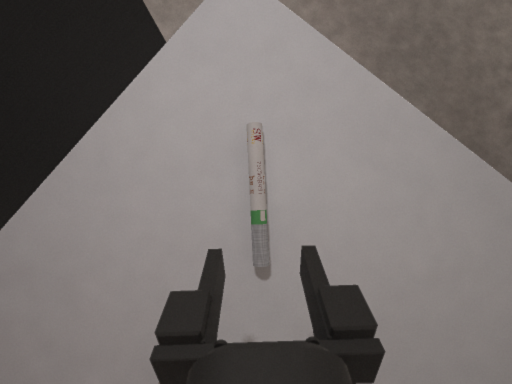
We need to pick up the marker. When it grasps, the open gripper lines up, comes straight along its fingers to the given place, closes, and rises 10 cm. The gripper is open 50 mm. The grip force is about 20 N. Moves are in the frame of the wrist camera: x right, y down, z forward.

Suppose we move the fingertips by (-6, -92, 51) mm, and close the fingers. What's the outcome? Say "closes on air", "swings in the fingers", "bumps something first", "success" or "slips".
closes on air
